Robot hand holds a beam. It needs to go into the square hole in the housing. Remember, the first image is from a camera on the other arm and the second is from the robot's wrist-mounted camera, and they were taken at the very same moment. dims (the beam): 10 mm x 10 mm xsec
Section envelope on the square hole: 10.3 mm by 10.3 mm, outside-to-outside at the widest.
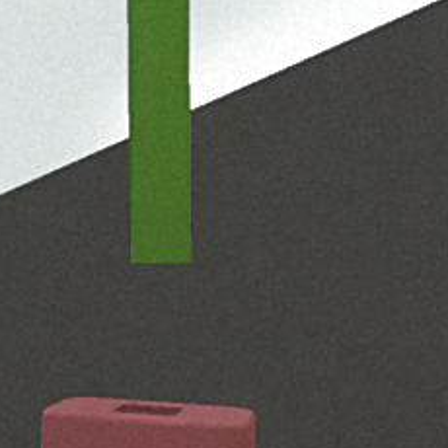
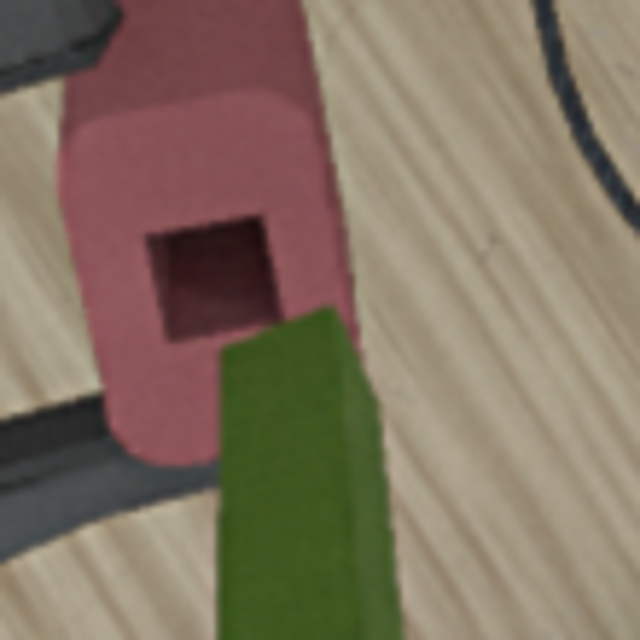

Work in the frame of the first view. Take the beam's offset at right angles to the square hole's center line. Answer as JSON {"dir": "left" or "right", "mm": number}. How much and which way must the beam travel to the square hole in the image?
{"dir": "left", "mm": 0.7}
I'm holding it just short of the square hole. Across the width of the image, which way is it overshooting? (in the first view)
To the right.
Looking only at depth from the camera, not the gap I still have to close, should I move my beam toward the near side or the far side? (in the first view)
Toward the near side.
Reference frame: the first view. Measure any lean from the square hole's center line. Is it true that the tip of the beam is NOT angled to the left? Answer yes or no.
yes
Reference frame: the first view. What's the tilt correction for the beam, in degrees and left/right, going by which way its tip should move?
3.2° left
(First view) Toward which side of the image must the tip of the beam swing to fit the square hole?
Left
